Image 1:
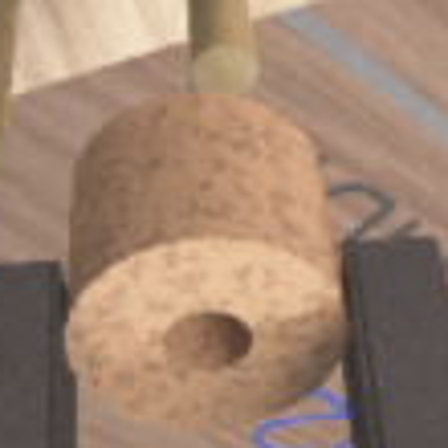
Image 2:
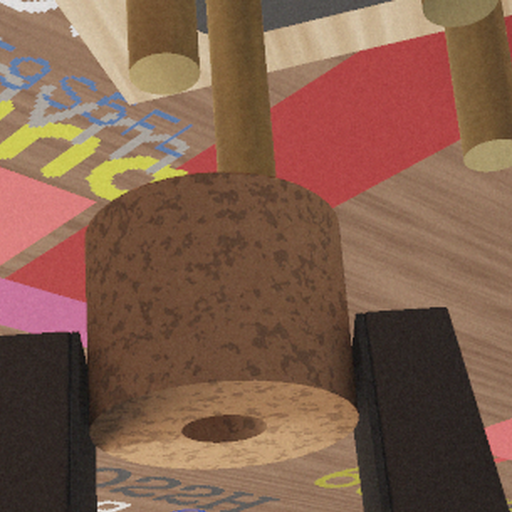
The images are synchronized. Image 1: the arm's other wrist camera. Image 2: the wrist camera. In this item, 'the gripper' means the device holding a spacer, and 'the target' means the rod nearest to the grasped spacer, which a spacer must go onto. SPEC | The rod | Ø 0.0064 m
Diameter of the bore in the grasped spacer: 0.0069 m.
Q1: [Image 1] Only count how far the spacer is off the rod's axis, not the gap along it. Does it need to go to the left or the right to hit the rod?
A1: right
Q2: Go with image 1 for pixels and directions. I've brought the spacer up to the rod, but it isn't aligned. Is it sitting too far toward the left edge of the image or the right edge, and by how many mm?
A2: The left edge, 3 mm
